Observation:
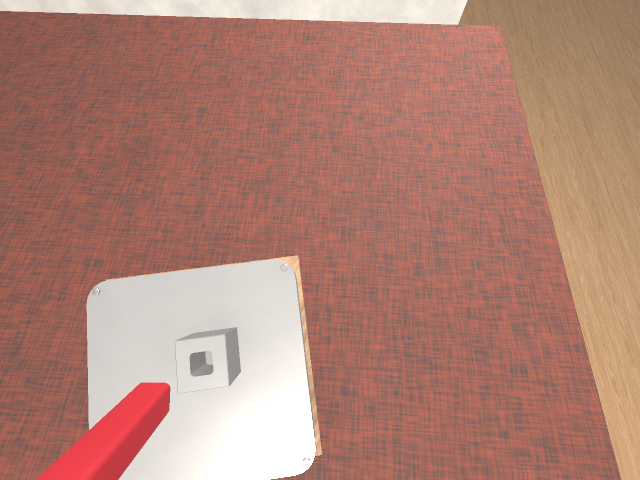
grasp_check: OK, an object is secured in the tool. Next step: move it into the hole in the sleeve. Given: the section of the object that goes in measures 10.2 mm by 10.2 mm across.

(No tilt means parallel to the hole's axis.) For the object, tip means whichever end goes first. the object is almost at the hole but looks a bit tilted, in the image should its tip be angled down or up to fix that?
its tip should be angled down.

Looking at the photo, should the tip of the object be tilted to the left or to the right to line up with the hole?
To the right.

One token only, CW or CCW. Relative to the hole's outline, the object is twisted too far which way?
CW

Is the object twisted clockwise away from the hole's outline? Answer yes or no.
Yes
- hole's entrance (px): (201, 363)
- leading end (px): (153, 398)
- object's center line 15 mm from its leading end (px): (127, 427)
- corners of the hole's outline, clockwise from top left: (189, 353), (212, 350), (213, 374), (190, 377)
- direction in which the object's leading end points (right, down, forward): [-0.05, -0.01, 1.00]
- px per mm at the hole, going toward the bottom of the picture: 2.3
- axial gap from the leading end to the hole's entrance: 44.6 mm
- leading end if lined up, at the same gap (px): (153, 398)
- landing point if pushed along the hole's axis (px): (201, 363)
